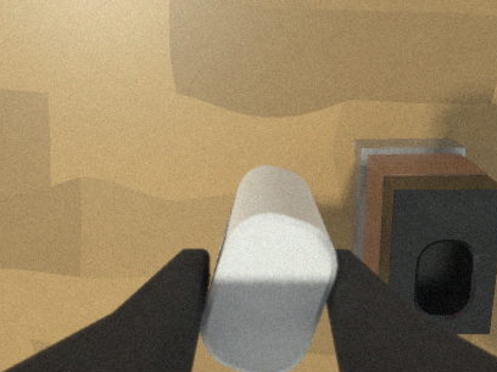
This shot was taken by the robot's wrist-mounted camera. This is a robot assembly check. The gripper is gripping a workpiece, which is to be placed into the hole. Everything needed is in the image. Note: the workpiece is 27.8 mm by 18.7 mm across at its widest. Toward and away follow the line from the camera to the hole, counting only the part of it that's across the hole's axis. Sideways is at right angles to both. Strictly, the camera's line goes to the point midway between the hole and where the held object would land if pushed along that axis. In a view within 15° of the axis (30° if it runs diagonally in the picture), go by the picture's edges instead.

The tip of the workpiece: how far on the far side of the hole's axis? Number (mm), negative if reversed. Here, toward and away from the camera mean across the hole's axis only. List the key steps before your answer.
Leading end at [266, 220], hole at [445, 280]
Gap along the axis ≈ 70.8 mm
Pushed straight in, it lands at [266, 166]
Its miss has a component of 177.2 px towards the camera
Scale that way ≈ 2.67 px/mm
Offset = 177.2 / 2.67 = 66.4 mm
So: -66.4
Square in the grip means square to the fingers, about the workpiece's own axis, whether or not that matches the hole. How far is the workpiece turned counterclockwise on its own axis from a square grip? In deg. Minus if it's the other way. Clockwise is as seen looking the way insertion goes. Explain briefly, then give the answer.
Across its leading end, its midline runs from [235, 210] to [297, 230]
Square in the fingers, that would run from [233, 220] to [298, 220]
So it's rolled about 18° clockwise
So: -18
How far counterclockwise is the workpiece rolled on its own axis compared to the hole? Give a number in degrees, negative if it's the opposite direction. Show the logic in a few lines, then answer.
Across its leading end, its midline runs from [235, 210] to [297, 230]
Matched to the hole, that would run from [233, 220] to [298, 220]
So it's rolled about 19° clockwise
So: -19
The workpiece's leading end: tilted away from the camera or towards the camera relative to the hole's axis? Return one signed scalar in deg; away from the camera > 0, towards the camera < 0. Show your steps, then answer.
If it were straight, the workpiece would be seen about 15° from end-on
It's seen about 11° from end-on
Its back end leans 15 - 11 = 4° towards the camera, so its leading end points away from the camera
So: 4
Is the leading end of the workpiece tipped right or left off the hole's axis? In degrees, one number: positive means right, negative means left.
-2
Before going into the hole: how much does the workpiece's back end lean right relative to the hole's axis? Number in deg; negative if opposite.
2
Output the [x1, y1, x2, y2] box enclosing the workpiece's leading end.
[227, 169, 305, 269]
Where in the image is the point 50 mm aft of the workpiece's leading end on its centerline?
[267, 271]
